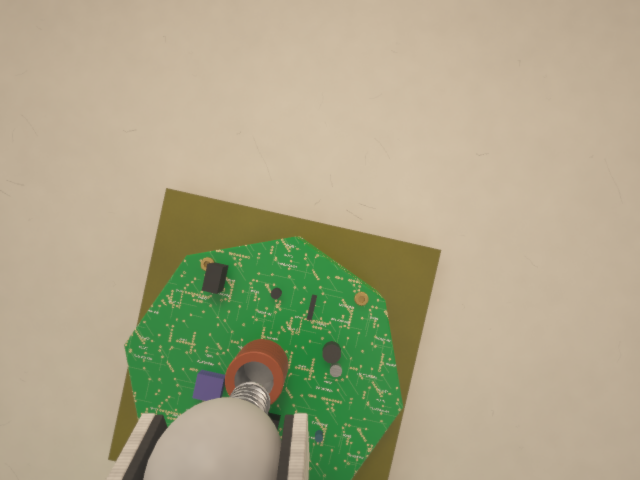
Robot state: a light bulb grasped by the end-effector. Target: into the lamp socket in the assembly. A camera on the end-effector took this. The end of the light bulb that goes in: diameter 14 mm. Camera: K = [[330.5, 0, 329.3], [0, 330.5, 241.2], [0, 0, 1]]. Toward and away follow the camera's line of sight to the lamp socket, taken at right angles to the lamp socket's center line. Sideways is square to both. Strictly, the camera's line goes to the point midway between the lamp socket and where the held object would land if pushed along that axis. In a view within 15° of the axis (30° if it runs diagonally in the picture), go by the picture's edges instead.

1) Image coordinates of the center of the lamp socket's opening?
(253, 381)
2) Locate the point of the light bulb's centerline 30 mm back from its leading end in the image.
(221, 464)
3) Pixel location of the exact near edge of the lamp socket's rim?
(262, 363)
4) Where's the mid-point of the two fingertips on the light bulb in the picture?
(229, 436)
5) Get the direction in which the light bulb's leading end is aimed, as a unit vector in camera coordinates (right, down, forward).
[0.00, -0.03, 1.00]
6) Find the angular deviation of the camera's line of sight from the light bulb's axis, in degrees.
30°
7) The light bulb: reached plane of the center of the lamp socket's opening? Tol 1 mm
No
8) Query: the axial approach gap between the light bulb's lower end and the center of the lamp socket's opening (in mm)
12 mm
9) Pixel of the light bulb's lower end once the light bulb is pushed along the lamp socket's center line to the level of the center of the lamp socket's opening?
(258, 385)
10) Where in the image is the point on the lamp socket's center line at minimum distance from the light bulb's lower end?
(246, 396)
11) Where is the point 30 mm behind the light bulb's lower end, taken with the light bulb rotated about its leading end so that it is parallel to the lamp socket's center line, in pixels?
(221, 462)
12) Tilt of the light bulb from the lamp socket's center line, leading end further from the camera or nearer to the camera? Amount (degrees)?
Nearer, 1°
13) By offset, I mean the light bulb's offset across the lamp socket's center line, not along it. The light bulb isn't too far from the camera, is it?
Yes, it is.
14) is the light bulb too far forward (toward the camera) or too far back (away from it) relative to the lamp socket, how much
too far back, 1 mm
